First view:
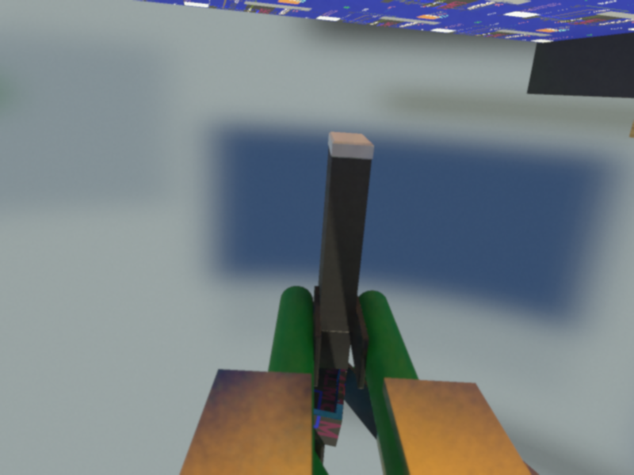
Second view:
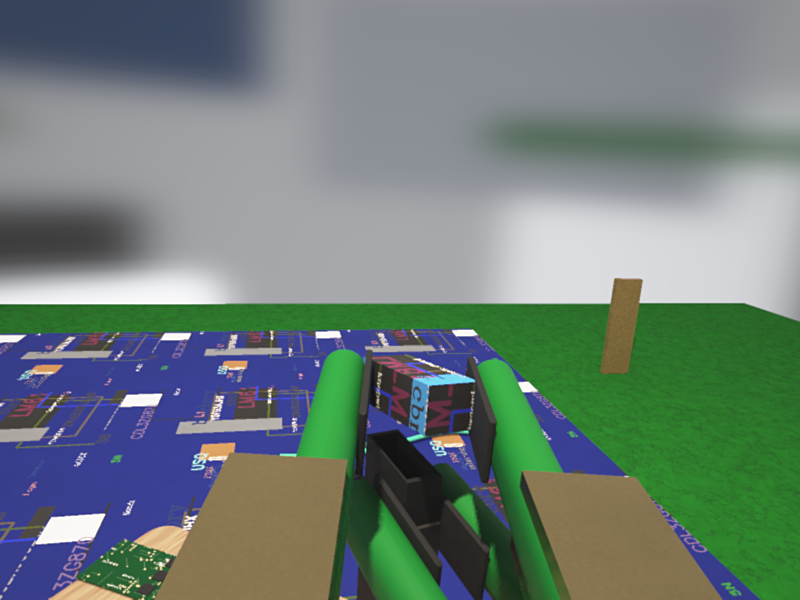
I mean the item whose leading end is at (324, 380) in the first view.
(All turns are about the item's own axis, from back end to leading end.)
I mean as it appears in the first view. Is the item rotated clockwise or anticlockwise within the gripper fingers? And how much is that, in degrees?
31 degrees clockwise

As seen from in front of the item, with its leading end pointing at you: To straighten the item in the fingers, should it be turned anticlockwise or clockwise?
Anticlockwise

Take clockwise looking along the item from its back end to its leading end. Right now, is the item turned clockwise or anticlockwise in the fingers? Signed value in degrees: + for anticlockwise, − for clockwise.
31

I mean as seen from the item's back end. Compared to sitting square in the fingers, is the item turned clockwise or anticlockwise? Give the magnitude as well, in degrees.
31 degrees anticlockwise
